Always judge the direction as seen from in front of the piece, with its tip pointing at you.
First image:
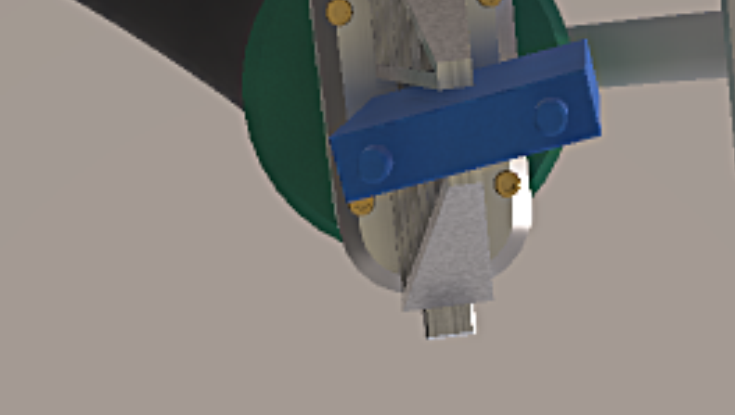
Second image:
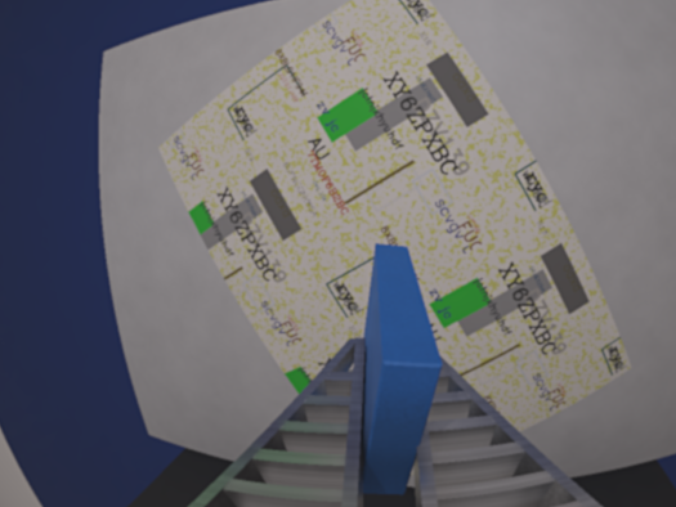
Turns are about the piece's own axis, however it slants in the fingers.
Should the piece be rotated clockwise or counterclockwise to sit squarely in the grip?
clockwise
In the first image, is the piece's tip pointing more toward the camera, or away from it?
toward
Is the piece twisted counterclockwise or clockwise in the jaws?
counterclockwise
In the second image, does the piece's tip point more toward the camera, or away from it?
away
